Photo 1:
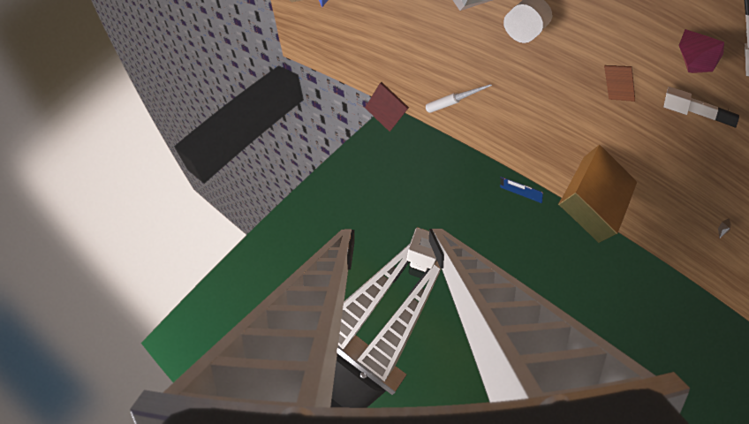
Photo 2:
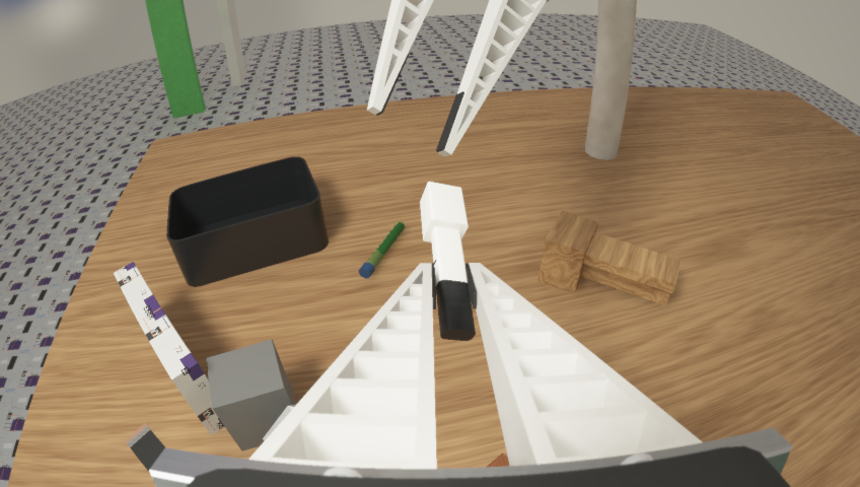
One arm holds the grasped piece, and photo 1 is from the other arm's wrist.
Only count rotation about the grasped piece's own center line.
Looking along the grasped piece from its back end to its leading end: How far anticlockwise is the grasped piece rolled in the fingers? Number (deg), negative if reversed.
-17
